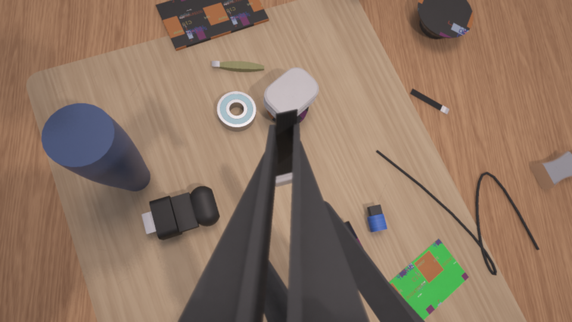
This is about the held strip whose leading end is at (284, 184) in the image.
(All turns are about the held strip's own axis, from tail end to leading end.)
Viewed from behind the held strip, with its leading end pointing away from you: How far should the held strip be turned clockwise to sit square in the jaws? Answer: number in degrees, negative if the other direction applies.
18
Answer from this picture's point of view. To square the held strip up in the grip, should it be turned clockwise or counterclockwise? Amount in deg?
18° clockwise
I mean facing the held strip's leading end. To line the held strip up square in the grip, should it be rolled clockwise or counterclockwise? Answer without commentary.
Counterclockwise
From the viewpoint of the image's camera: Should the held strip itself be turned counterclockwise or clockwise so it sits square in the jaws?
Clockwise
